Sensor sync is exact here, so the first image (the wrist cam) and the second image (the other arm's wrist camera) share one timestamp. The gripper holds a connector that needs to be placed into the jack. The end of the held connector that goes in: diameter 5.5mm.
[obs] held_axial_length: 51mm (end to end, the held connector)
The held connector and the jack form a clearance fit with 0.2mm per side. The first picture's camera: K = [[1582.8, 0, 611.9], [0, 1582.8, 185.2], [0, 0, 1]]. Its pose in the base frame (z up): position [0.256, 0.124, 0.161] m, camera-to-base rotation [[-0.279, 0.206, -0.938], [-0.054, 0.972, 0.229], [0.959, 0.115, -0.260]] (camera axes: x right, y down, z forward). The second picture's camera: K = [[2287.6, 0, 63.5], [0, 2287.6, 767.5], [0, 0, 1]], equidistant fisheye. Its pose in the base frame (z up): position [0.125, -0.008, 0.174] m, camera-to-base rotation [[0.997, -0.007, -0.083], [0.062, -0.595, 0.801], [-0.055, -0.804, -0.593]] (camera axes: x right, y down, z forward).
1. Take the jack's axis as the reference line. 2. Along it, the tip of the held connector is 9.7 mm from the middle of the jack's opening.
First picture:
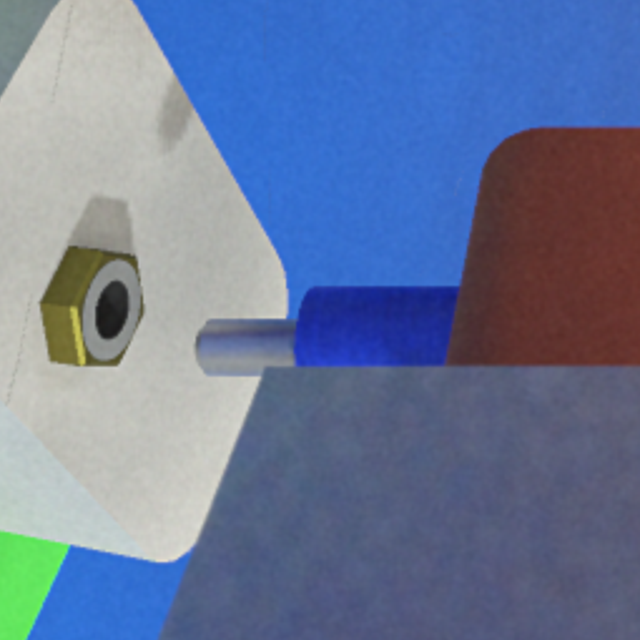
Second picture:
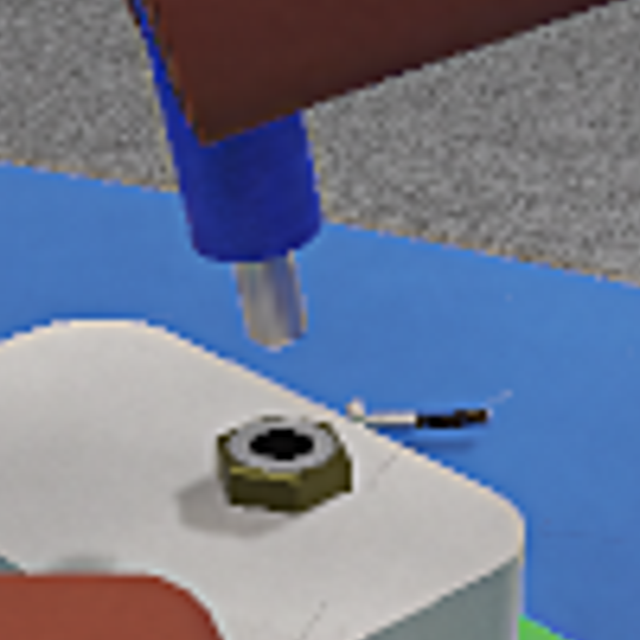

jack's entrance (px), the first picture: (112, 310)
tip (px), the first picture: (202, 347)
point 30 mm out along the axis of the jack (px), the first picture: (398, 354)
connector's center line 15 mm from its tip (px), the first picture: (355, 347)
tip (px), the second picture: (279, 336)
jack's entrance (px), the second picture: (282, 444)
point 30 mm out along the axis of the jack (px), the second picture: (278, 132)
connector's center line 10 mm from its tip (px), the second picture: (259, 239)
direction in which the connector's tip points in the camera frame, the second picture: [0.22, 0.73, 0.64]
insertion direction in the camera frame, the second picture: [0.06, 0.80, 0.59]
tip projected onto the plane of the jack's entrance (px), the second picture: (279, 432)
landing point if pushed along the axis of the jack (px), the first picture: (113, 333)
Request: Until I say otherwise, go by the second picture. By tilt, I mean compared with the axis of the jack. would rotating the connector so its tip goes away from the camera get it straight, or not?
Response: no
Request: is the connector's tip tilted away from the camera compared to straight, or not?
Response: yes
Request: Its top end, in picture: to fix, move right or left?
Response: right
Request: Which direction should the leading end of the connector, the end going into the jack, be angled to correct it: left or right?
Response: left
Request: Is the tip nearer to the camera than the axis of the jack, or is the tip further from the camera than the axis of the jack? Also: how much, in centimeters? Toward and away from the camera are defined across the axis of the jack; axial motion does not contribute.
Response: 0.24 cm further
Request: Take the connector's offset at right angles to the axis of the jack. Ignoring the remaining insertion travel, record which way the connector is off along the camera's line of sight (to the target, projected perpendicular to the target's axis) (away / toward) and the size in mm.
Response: Away, 2.4 mm
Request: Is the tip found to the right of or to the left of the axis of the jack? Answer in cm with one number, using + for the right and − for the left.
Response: -0.02
